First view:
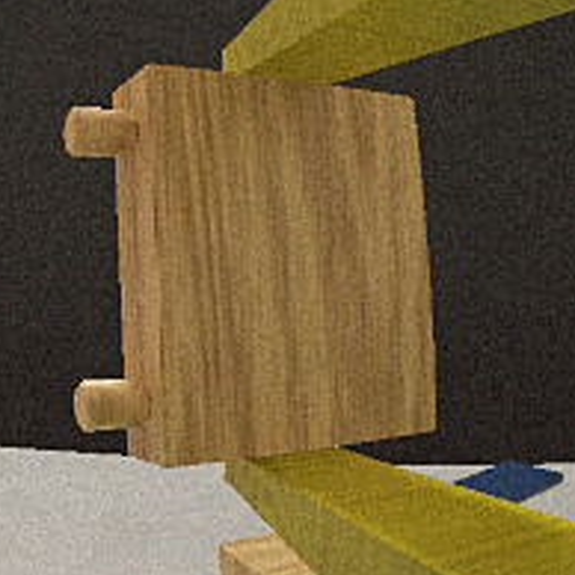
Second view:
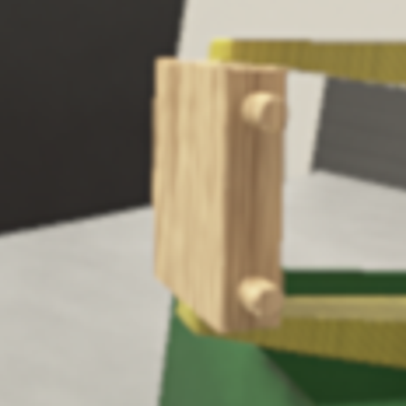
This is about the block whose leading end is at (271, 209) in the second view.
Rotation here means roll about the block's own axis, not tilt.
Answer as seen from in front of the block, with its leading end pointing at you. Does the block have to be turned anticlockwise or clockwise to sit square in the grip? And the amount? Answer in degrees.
6° clockwise

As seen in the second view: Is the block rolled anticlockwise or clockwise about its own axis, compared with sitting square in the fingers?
anticlockwise

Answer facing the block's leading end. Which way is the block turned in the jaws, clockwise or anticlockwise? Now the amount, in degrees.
6° anticlockwise

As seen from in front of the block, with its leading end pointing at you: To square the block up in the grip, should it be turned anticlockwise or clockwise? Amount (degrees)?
6° clockwise
